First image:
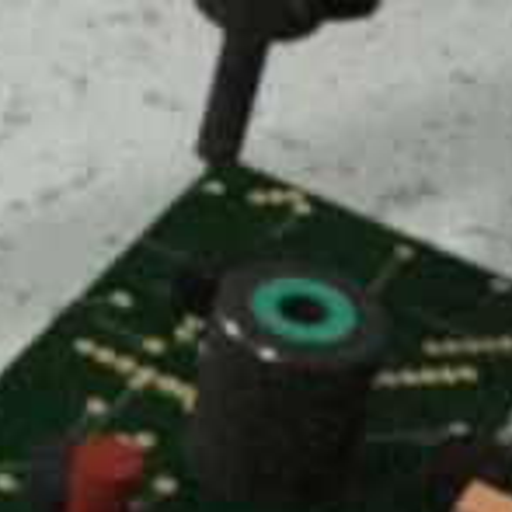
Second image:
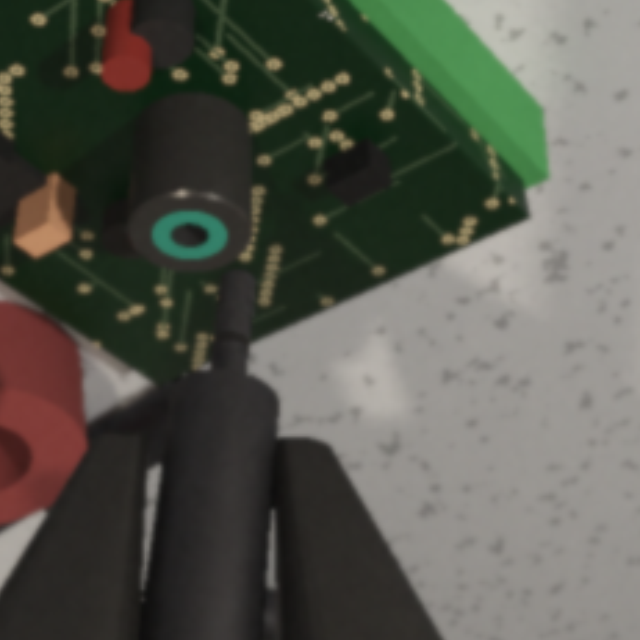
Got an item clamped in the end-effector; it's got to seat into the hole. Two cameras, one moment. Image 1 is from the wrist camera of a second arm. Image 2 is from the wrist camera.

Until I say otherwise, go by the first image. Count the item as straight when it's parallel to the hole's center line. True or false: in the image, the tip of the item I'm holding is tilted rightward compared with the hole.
False
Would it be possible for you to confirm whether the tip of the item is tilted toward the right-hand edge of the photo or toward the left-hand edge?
It is tilted toward the left-hand edge.
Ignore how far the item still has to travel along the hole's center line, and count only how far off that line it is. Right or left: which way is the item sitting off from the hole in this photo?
left
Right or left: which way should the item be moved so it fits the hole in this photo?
right
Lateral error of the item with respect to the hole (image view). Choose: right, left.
Left
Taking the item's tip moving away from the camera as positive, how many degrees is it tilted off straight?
5°
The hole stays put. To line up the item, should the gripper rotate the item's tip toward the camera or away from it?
Rotate the tip 5° toward the camera.
